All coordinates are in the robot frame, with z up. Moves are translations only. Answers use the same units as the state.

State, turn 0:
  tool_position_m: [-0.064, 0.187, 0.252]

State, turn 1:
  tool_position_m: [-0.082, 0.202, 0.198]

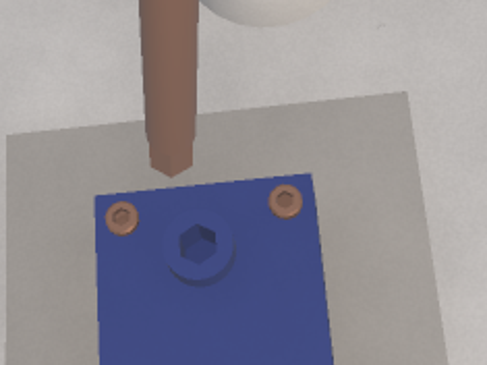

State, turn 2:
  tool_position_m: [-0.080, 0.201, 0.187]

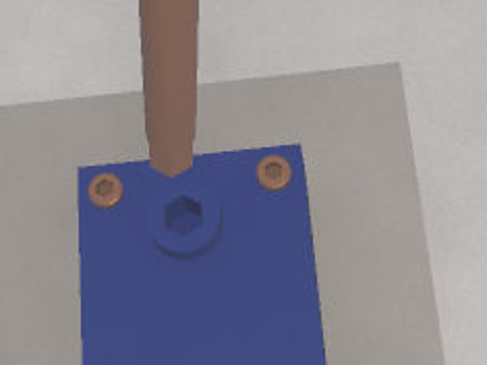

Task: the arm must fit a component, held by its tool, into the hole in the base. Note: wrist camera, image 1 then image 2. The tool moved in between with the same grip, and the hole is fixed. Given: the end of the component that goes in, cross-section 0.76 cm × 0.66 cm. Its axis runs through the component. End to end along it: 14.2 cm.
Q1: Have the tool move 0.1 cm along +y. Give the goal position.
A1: [-0.080, 0.202, 0.187]
